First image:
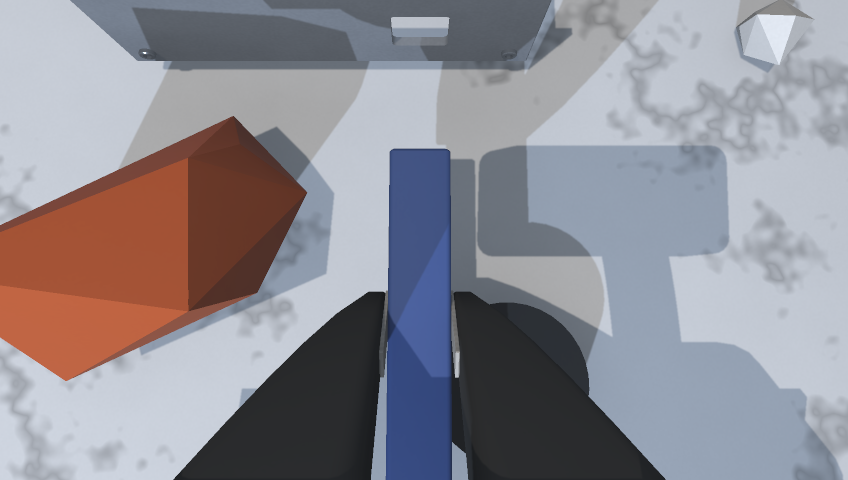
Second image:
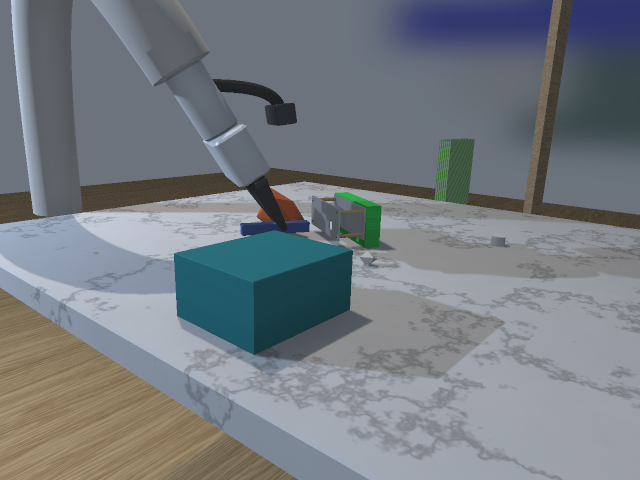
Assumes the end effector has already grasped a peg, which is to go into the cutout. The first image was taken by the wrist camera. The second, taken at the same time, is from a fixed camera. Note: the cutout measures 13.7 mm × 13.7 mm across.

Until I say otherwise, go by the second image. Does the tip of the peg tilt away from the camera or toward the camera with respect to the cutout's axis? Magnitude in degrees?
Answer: Toward, 0.2°

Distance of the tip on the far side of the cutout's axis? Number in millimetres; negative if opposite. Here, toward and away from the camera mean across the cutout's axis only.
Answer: 0.0

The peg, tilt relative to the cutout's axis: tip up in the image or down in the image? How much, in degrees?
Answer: 0.0°

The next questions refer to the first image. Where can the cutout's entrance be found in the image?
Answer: [420, 31]

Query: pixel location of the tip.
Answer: [420, 156]

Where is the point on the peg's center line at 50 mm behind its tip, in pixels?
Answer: [419, 381]

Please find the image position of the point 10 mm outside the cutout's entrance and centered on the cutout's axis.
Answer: [420, 71]

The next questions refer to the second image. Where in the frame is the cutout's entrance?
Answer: [330, 224]

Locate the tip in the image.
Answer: [308, 225]

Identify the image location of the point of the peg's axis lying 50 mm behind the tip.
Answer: [270, 227]

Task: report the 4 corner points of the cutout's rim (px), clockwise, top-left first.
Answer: [328, 218], [332, 220], [331, 230], [328, 228]

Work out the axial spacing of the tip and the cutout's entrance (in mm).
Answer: 30.4 mm

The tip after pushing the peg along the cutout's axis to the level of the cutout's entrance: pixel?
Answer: [330, 224]

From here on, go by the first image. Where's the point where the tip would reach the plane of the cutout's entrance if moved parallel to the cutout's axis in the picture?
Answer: [420, 32]

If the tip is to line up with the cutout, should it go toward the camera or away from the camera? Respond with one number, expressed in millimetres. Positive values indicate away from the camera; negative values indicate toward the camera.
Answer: -0.1

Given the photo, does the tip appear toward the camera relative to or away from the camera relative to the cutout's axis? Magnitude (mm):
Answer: Away, 0.1 mm
